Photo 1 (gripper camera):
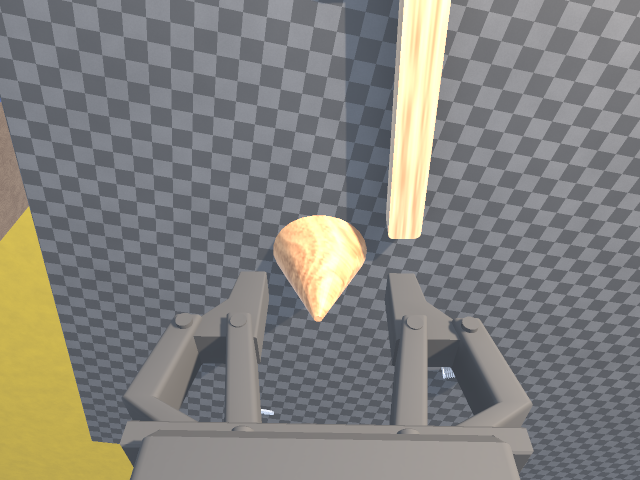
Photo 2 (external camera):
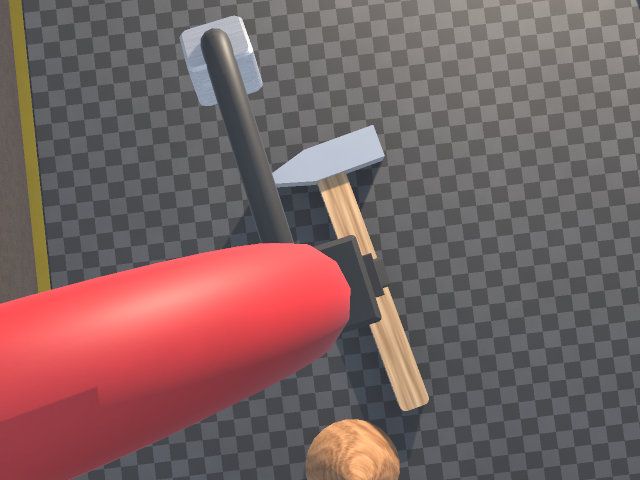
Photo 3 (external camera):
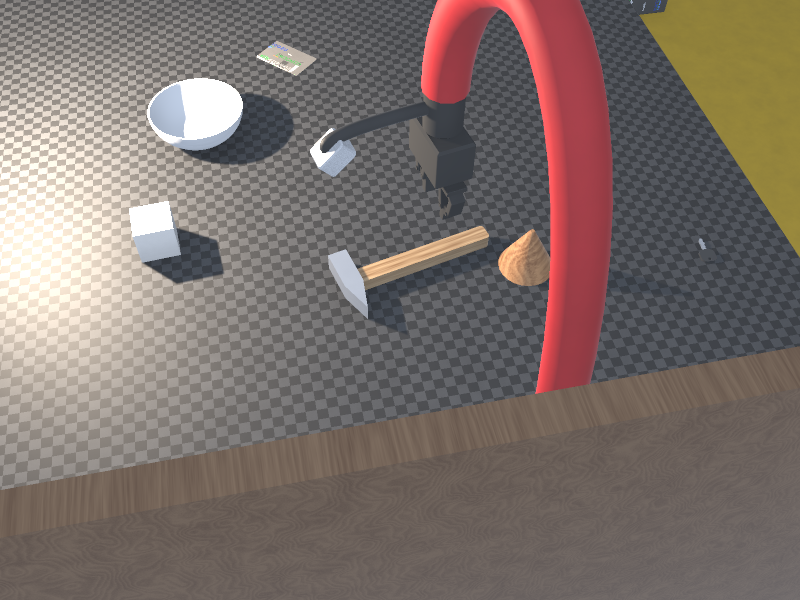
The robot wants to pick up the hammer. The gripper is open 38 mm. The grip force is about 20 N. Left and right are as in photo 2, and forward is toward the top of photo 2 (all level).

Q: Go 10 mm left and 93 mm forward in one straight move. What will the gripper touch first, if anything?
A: Nothing
